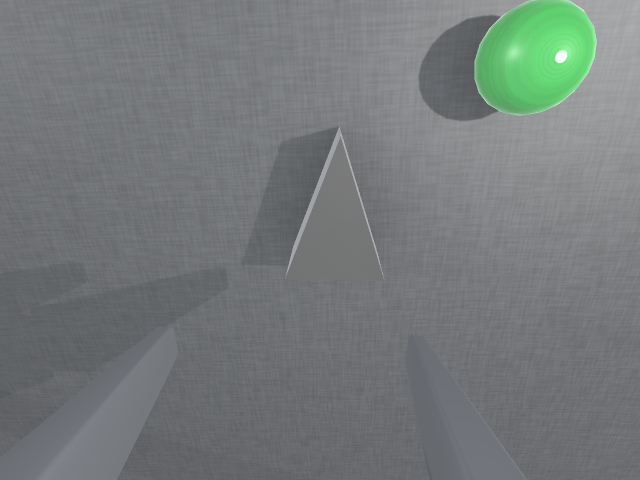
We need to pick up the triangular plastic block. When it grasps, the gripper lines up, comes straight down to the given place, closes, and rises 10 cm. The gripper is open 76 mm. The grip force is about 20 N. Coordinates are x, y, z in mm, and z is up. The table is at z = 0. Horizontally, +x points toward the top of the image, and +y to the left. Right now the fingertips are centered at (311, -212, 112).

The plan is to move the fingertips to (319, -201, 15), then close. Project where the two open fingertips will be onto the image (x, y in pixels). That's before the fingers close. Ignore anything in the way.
(223, 216) and (356, 220)

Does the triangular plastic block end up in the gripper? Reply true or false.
false
